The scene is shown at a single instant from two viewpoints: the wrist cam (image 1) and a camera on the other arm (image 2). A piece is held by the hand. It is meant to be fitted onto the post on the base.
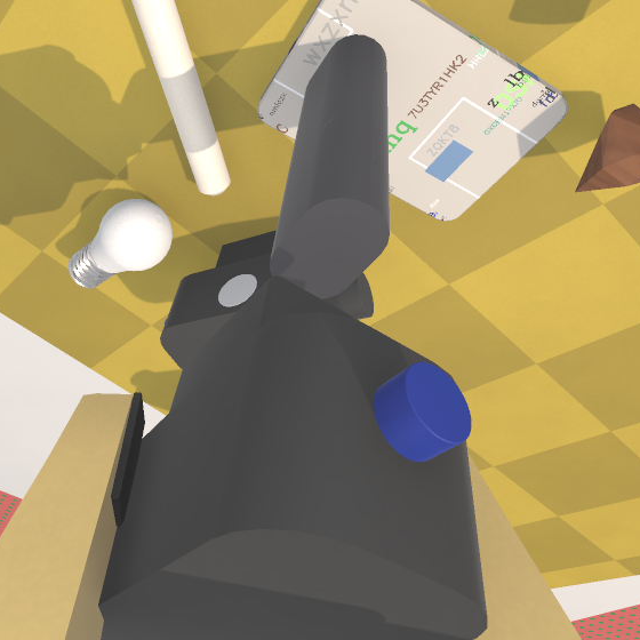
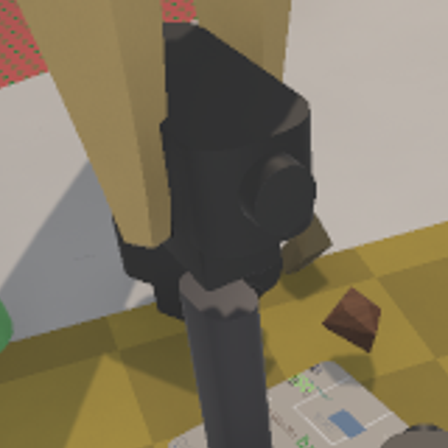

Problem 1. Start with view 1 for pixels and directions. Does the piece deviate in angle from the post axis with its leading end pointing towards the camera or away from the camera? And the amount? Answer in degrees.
0°
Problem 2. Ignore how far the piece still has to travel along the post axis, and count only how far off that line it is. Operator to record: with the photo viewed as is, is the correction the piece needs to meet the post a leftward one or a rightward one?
Rightward
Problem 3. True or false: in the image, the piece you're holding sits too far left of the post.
True
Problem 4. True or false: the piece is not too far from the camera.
False
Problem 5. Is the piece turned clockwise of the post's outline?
Yes.
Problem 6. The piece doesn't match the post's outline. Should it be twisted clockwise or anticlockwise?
anticlockwise
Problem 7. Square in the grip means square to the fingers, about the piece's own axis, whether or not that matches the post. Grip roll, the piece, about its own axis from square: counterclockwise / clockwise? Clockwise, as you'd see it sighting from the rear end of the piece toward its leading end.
clockwise
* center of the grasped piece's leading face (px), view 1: (276, 353)
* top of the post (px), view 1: (326, 252)
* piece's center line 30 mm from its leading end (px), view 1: (242, 555)
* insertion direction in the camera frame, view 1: [0.17, -0.64, 0.75]
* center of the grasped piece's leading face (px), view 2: (215, 246)
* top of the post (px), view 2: (217, 291)
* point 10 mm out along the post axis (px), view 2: (213, 258)
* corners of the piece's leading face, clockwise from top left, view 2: (150, 231), (221, 203), (284, 262), (207, 294)
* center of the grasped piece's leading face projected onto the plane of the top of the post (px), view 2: (223, 311)
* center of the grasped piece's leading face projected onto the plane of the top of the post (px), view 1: (290, 270)
